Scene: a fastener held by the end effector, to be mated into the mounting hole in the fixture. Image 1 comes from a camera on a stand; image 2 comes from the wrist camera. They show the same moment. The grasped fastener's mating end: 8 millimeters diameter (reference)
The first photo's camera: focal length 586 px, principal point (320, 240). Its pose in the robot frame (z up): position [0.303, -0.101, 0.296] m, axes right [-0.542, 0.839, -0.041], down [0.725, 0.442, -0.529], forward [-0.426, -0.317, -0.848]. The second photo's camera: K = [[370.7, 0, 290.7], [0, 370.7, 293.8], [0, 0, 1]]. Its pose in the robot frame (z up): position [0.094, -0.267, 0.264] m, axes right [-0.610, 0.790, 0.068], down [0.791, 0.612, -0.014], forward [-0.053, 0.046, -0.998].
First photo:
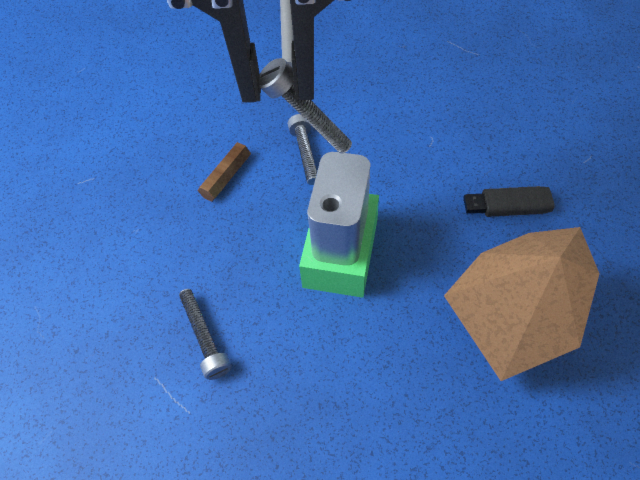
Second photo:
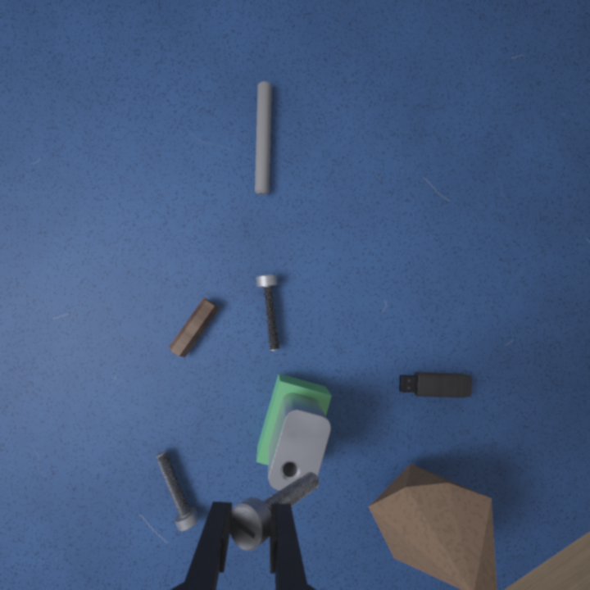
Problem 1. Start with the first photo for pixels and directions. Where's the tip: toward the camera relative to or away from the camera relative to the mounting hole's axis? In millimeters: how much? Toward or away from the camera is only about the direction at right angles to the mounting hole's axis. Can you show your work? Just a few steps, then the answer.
The first photo: tip at (345, 146), mounting hole at (330, 203)
The second photo: tip at (312, 480), mounting hole at (290, 470)
Let g be the gap along the axis, d the offset away from the first photo's camera, and s the offset to the right in the first photo
s ≈ 7.7 mm
In the first photo it looks 25.8 mm out along the axis: 0.58 g + 0.81 d - 0.02 s = 25.8
In the second photo it looks 5.7 mm out along the axis: 0.42 g - 0.88 d + 0.2 s = 5.7
Solving: g = 30.8 mm, d = 10.0 mm
So: 10.0 mm away

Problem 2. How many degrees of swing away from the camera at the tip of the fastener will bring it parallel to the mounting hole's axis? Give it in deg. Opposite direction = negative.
4

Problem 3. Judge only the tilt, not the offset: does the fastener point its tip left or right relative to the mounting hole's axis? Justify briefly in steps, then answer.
Tip at (345, 146)
50 mm back along its center line: (275, 77)
If it were straight, that would be at (344, 63)
The difference has a component of 70.2 px left
At about 2.48 px/mm, that's 70.2 / 2.48 = 28.3 mm
Its back end leans asin(28.3 / 50) = 34° that way, so its tip points right
So: right

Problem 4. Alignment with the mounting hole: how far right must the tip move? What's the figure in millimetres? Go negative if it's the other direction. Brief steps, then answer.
Tip at (345, 146), mounting hole at (330, 203)
Gap along the axis ≈ 30.7 mm
Pushed straight in, it lands at (345, 186)
Its miss has a component of 15.2 px right
Scale that way ≈ 1.97 px/mm
Offset = 15.2 / 1.97 = 7.7 mm
So: -7.7
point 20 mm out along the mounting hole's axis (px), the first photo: (329, 178)
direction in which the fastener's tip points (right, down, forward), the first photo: [0.60, 0.47, 0.65]
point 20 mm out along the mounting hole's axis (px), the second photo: (292, 489)
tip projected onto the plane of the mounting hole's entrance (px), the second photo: (305, 453)

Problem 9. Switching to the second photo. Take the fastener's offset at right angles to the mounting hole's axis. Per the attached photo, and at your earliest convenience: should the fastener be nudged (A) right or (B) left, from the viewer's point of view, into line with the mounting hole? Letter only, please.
B

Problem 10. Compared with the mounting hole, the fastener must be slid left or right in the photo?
Left
